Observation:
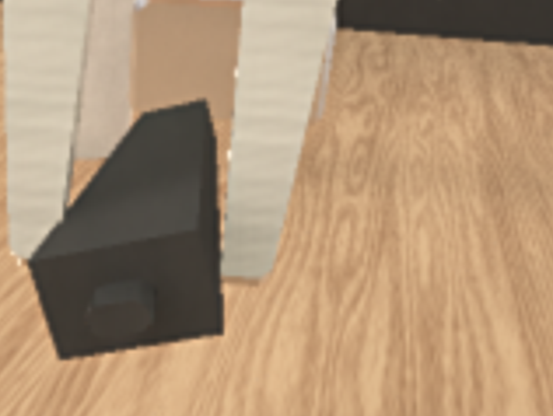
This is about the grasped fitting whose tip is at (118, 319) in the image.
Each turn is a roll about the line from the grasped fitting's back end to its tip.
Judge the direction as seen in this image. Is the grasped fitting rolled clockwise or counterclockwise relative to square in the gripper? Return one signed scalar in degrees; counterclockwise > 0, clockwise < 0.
18
